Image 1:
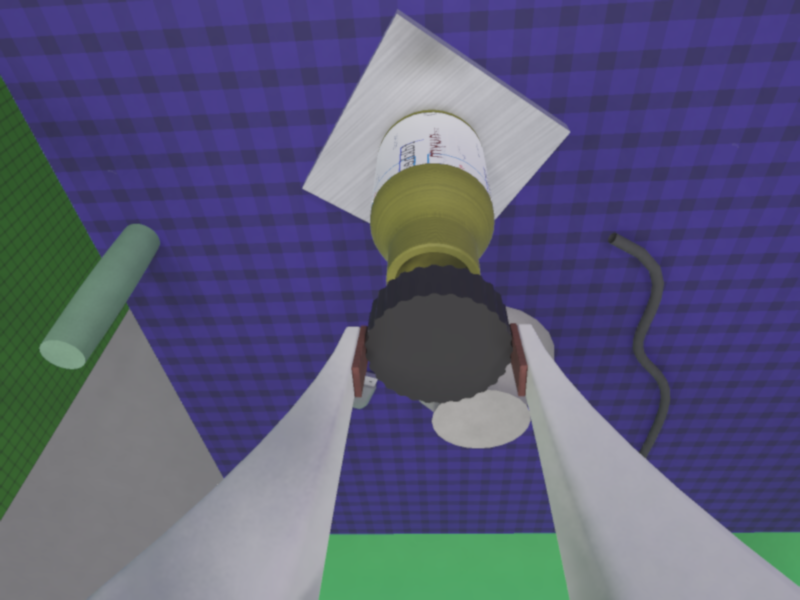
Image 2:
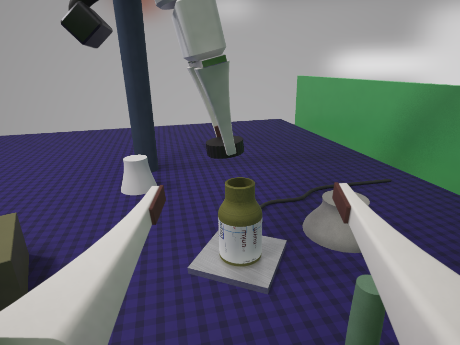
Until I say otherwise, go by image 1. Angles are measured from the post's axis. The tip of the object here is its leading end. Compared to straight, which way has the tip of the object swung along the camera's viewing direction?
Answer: Away from the camera
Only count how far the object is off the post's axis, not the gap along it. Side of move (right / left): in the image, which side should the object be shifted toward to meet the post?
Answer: Left
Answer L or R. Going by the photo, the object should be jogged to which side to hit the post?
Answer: L
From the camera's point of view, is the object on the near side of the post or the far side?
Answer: The near side.
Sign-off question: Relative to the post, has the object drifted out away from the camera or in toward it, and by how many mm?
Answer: In toward the camera, 15.4 mm
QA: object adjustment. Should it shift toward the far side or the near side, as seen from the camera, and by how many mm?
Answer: Far side, 15.4 mm
